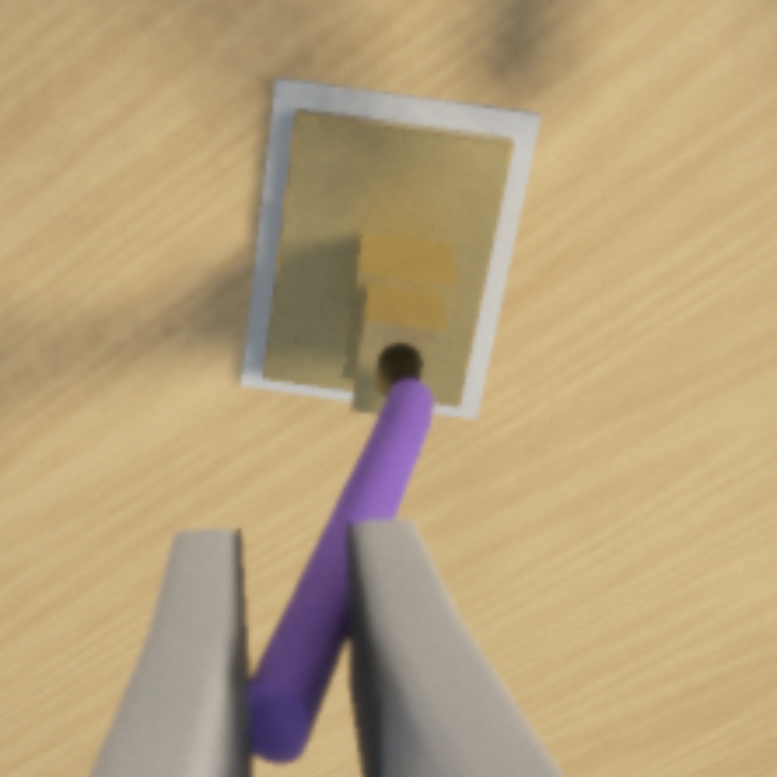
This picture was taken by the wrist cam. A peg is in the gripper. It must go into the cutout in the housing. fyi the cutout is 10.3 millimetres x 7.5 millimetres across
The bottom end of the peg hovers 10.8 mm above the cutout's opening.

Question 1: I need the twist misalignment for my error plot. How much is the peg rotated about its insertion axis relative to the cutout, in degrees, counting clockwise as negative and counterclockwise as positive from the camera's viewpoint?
9°

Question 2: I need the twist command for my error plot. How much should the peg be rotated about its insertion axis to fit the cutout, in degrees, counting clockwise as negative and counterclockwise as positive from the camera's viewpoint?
-9°

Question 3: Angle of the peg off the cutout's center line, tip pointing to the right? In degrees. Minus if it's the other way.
10

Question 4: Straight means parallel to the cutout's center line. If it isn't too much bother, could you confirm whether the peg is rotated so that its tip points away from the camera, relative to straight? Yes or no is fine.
Yes

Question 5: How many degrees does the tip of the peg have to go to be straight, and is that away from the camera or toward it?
2°, toward the camera

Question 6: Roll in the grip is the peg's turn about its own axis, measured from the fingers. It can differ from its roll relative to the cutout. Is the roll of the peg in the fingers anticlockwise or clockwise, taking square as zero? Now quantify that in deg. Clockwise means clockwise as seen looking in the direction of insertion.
Clockwise, 1 deg

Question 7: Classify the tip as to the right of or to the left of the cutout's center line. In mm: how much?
Right, 1.8 mm

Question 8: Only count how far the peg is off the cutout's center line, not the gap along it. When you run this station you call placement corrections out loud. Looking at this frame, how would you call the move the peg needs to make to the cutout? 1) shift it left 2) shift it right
1
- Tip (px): [410, 408]
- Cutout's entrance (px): [398, 372]
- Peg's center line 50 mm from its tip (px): [343, 561]
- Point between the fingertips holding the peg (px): [297, 611]
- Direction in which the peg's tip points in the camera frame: [0.26, -0.41, 0.88]
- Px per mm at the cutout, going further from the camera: 5.7
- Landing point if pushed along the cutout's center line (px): [409, 381]
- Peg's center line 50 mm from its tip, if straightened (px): [414, 579]
